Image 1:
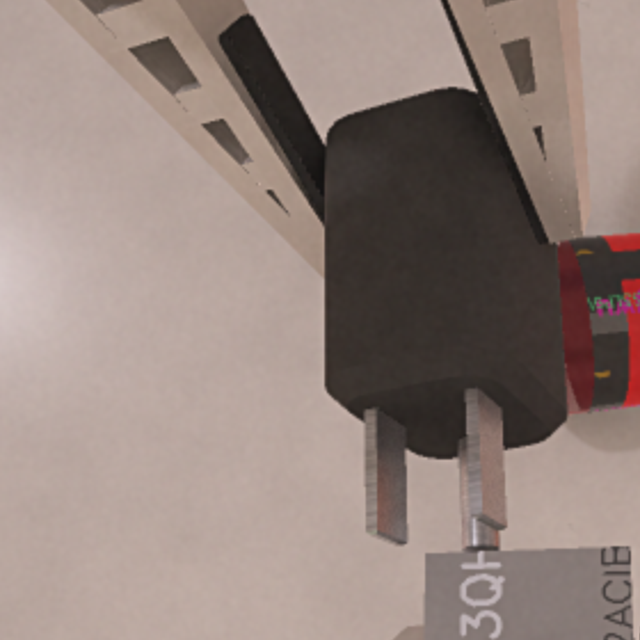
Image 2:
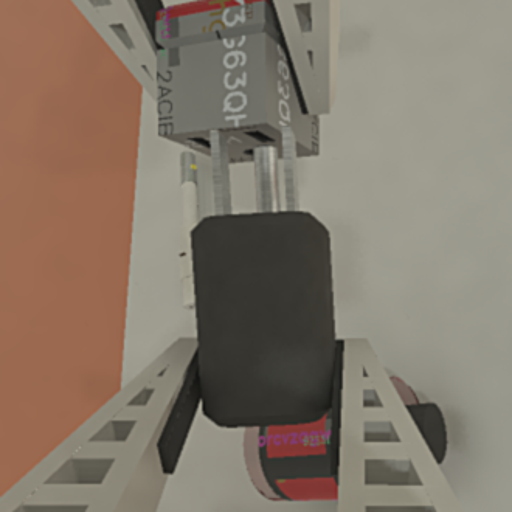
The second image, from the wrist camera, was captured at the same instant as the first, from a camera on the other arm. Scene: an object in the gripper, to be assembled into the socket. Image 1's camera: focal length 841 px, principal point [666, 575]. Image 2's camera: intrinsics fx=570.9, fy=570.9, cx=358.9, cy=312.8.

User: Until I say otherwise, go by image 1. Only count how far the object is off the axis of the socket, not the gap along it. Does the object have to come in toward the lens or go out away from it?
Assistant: out

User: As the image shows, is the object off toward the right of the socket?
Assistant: No

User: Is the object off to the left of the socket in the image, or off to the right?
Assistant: It's off to the left.

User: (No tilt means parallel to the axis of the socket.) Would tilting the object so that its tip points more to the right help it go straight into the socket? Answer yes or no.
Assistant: no

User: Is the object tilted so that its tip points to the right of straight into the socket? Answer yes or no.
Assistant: yes

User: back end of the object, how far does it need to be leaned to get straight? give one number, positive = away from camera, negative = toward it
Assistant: -1.7°

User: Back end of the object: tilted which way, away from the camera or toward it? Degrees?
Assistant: Away from the camera, 1.7°
